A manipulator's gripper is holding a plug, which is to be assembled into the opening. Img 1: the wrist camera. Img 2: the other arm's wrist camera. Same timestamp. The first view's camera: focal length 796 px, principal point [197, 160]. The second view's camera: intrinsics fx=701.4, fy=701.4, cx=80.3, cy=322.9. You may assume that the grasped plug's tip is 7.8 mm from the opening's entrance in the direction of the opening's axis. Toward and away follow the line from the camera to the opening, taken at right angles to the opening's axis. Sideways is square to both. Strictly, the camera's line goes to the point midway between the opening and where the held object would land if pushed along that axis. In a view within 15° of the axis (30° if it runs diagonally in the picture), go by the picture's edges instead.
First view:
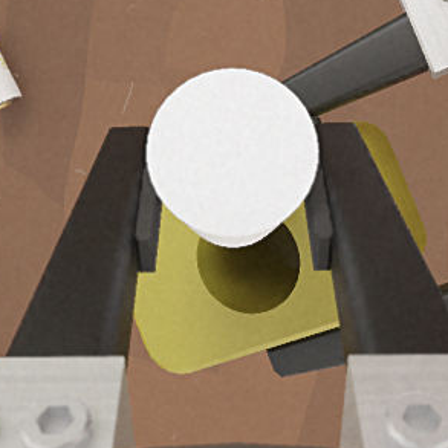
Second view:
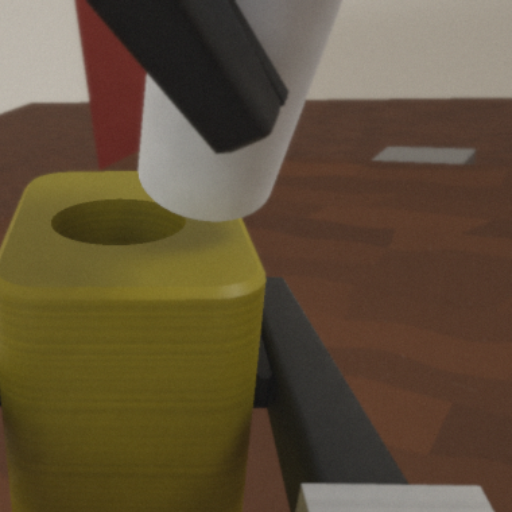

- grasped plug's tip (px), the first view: [232, 194]
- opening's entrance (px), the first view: [247, 259]
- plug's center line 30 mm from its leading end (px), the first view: [232, 163]
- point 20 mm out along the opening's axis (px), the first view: [203, 283]
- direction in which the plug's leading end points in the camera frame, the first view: [0.05, 0.17, 0.98]
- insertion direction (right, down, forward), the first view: [0.38, -0.07, 0.92]
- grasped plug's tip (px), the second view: [204, 175]
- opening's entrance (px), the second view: [117, 220]
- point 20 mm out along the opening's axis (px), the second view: [117, 71]
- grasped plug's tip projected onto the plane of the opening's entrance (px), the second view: [201, 231]
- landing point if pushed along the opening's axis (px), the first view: [248, 189]
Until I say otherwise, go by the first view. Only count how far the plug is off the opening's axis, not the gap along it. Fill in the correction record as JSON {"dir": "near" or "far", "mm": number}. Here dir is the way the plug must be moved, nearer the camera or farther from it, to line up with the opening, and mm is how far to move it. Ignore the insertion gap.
{"dir": "far", "mm": 5}
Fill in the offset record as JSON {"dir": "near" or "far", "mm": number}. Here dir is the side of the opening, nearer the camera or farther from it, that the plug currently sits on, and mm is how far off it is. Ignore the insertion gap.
{"dir": "near", "mm": 5}
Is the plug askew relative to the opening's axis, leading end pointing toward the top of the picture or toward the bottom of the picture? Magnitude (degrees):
down, 4°
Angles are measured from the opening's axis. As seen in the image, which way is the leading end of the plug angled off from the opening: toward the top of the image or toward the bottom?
bottom
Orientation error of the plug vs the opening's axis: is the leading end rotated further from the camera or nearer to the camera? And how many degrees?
further, 24°
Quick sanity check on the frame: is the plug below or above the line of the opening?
Above
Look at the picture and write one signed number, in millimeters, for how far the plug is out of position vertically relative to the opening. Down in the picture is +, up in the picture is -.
-11 mm
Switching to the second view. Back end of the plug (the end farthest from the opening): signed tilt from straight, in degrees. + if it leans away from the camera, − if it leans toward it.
-23°
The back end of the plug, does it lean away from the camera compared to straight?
No
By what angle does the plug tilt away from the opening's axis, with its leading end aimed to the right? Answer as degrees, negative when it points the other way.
-6
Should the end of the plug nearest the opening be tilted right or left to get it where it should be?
right
